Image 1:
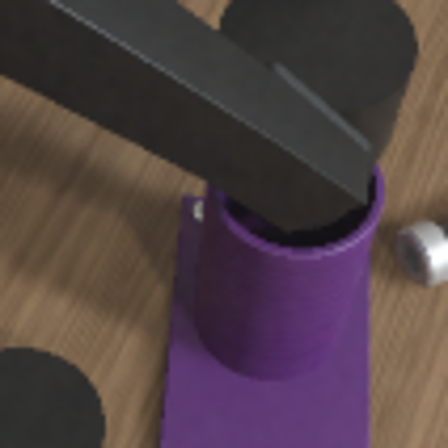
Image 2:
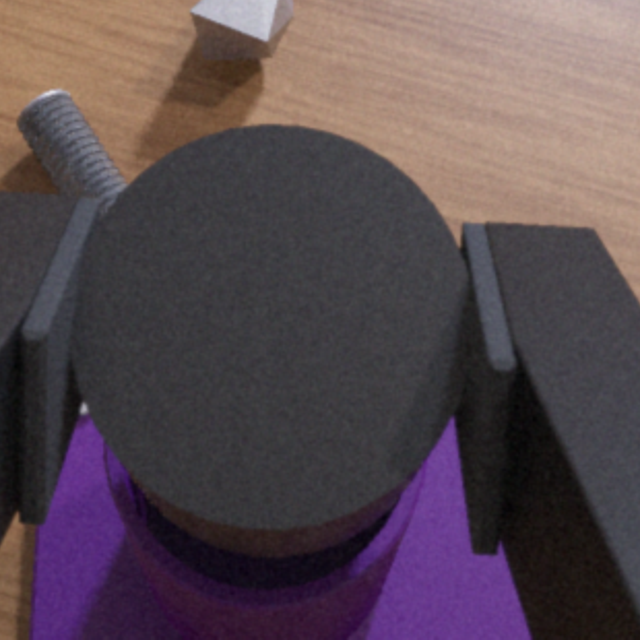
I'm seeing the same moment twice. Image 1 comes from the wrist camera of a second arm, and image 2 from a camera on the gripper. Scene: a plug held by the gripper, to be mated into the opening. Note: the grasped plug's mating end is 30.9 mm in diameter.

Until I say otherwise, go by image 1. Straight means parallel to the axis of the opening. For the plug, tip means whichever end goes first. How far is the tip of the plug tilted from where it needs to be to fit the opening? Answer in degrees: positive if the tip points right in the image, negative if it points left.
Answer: +2°
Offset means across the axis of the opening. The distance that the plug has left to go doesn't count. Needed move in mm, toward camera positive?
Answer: -1.1 mm
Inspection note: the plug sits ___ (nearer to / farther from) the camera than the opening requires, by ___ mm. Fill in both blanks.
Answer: Nearer to, 1.1 mm
